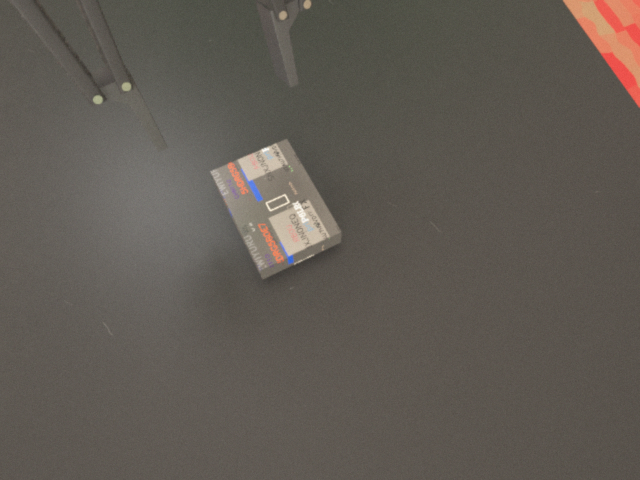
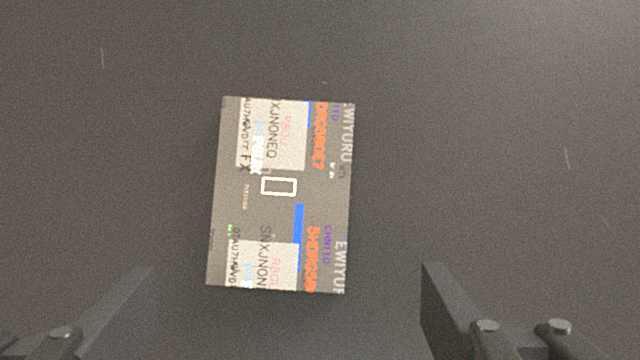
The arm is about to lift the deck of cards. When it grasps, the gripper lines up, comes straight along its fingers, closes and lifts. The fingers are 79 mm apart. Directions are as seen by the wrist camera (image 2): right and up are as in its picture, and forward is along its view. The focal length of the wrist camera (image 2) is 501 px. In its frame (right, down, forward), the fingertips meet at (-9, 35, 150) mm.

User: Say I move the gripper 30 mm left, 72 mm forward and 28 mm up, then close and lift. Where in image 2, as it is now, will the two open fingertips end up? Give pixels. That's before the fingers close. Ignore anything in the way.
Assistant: (141, 195) and (319, 192)

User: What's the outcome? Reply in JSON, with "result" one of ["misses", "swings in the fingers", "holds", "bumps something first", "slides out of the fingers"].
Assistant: {"result": "bumps something first"}

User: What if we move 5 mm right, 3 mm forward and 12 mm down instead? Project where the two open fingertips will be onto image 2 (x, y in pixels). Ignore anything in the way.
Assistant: (175, 335) and (434, 330)
